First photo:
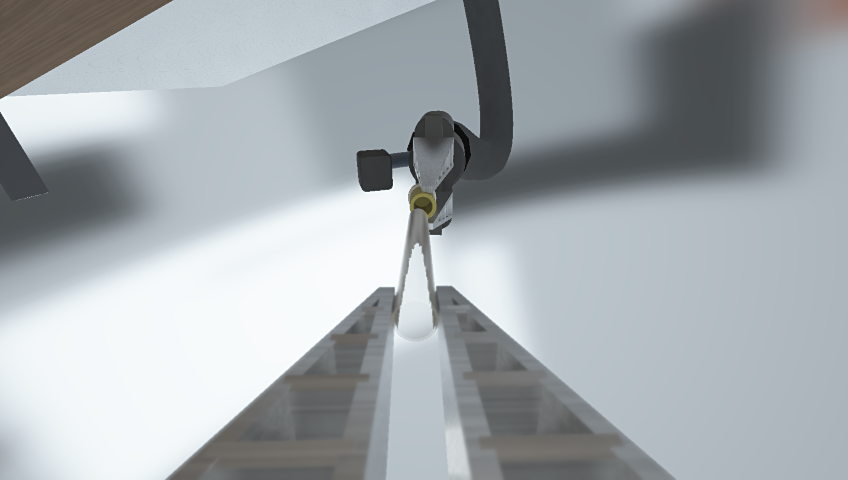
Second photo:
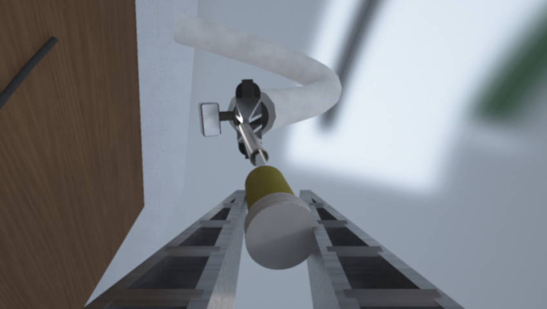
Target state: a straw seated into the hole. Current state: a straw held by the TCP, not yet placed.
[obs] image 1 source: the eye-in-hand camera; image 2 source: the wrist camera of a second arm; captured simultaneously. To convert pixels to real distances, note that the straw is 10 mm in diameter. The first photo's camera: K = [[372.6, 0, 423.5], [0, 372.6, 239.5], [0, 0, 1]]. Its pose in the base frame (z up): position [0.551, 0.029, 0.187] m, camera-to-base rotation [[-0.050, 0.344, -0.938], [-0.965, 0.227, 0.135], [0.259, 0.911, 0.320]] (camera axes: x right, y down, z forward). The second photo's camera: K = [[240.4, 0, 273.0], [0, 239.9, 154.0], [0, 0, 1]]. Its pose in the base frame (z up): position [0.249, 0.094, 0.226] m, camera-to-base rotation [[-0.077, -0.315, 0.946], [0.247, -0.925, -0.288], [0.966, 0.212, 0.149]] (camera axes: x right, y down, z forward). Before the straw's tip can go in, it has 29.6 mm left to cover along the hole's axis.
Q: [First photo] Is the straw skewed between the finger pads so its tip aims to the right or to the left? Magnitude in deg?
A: 1 deg right
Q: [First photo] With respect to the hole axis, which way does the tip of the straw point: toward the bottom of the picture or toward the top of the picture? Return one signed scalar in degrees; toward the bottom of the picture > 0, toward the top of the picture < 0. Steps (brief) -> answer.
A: Tip at (418, 218)
50 mm back along its center line: (417, 242)
If it were straight, that would be at (418, 245)
The difference has a component of 3.0 px toward the top of the picture
At about 2.49 px/mm, that's 3.0 / 2.49 = 1.2 mm
Its rear end leans asin(1.2 / 50) = 1° that way, so its tip points toward the bottom of the picture
Final answer: 1
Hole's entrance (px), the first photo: (422, 206)
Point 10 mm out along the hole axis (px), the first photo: (423, 209)
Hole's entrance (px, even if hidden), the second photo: (264, 184)
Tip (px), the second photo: (259, 157)
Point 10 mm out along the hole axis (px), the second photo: (262, 176)
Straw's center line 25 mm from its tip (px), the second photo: (254, 147)
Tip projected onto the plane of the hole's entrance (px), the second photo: (266, 176)
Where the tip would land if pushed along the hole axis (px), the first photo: (417, 207)
